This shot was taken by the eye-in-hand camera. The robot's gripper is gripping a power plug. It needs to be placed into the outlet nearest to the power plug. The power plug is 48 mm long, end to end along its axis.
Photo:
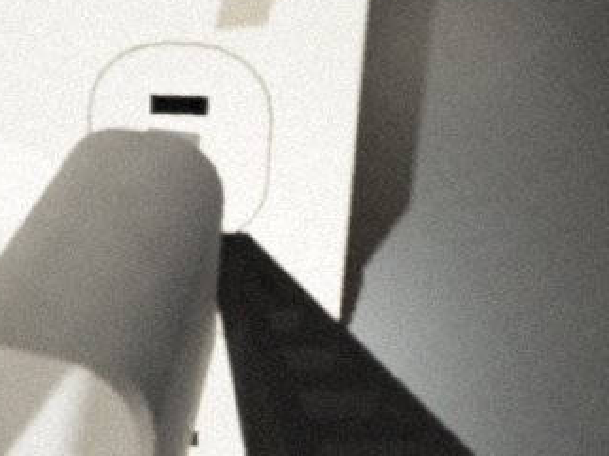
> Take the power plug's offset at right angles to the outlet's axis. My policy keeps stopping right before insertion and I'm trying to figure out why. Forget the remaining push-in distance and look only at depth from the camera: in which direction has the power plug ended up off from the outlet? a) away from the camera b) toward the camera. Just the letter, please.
b

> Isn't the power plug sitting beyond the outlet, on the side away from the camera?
No

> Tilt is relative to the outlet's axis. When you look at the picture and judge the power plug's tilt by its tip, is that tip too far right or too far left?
The tip is too far right.
